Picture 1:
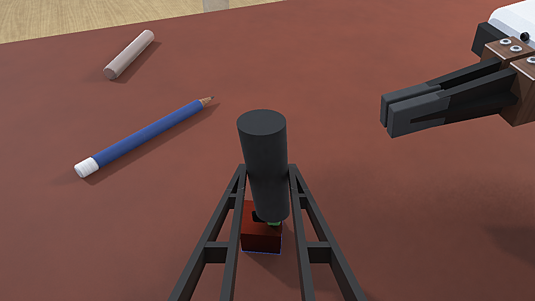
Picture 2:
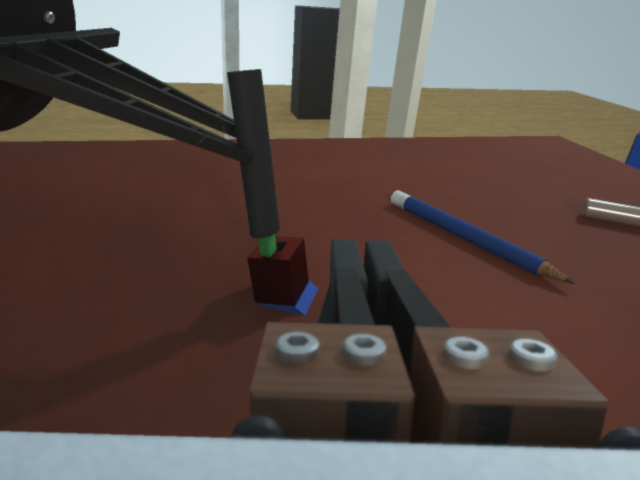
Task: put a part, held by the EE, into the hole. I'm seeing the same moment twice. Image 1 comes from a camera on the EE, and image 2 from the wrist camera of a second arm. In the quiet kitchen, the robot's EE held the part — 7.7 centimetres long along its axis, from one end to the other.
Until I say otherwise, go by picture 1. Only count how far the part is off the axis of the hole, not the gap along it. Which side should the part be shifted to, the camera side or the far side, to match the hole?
The far side, 2.6 mm.
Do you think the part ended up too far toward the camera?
Yes
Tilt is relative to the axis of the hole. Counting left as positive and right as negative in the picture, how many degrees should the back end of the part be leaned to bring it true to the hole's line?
-4.2°
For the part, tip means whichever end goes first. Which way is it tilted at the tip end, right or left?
right
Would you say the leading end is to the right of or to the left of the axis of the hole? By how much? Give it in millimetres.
Right, 7.5 mm
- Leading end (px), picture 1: x=273, y=220
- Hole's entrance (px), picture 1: x=259, y=216
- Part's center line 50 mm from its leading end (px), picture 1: x=267, y=167
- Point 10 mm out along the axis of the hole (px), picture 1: x=259, y=207
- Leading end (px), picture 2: x=268, y=252
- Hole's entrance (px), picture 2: x=278, y=246
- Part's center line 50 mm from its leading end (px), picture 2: x=253, y=141
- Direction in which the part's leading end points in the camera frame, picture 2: [0.08, 0.92, 0.37]
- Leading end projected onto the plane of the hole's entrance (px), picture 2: x=268, y=253
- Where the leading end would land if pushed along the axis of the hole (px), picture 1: x=273, y=221
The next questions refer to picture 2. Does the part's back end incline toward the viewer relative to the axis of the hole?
No
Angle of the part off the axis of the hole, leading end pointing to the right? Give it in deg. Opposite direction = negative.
-1.0
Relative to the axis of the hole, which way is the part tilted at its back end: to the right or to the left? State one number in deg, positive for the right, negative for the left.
1.0
